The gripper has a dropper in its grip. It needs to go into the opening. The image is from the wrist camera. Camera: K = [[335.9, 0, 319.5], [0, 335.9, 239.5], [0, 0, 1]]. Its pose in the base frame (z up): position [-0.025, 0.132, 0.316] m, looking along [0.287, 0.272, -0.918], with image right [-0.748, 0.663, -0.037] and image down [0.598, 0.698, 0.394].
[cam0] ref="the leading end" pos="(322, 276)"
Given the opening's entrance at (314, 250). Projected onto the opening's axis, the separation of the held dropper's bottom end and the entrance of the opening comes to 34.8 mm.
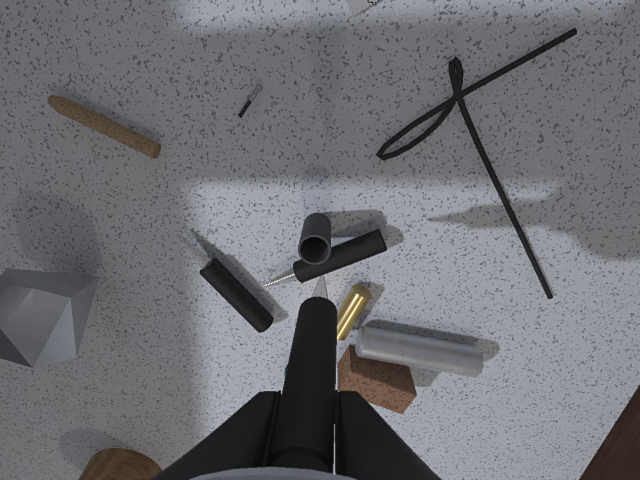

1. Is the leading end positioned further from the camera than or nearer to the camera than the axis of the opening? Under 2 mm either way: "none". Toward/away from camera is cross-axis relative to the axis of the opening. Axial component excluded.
none

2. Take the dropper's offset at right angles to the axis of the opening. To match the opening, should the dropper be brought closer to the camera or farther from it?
Farther

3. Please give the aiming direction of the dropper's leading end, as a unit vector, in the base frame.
[-0.02, 0.02, -1.00]

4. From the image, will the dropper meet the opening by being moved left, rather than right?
Yes

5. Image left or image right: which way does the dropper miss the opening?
Image right

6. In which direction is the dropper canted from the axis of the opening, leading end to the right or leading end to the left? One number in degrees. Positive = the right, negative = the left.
+1

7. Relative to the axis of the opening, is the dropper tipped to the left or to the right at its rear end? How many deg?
left, 1°

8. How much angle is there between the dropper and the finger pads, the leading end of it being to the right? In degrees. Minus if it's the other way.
+1

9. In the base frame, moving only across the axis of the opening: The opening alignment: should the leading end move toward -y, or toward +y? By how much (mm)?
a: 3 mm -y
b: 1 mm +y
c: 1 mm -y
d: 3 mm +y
a
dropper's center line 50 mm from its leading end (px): (314, 340)
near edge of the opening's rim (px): (315, 236)
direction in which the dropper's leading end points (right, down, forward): [0.06, -0.39, 0.92]
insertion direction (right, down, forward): [0.04, -0.39, 0.92]
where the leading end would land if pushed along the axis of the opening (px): (324, 248)
